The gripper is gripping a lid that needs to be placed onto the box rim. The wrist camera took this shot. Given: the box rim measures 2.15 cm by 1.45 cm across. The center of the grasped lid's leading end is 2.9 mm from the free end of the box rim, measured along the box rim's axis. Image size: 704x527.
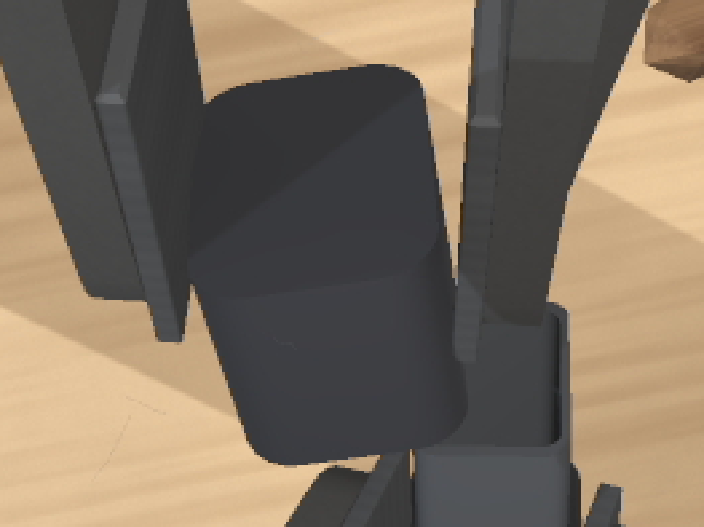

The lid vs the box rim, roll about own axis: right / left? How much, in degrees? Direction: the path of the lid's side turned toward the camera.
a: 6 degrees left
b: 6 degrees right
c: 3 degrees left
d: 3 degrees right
b

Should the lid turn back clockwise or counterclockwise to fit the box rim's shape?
clockwise

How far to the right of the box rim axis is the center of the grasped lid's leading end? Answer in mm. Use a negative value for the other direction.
-13.1

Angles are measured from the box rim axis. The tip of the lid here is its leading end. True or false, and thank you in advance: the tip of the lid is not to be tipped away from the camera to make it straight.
True

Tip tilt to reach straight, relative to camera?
5° toward the camera.

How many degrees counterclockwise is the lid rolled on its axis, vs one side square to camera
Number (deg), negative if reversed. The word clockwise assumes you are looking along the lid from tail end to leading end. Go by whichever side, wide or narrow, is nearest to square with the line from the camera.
-8

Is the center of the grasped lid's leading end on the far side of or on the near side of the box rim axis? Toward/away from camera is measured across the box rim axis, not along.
far side

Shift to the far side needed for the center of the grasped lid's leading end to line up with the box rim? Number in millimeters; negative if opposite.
-1.6

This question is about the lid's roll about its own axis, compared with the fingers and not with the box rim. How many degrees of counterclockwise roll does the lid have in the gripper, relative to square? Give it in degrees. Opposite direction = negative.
7
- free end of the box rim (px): (493, 374)
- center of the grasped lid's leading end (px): (353, 346)
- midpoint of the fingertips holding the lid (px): (327, 254)
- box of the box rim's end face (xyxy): [410, 300, 572, 457]
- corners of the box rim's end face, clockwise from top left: (423, 300), (568, 301), (572, 457), (410, 455)
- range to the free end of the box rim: 14.5 cm
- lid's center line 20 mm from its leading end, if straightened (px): (337, 172)
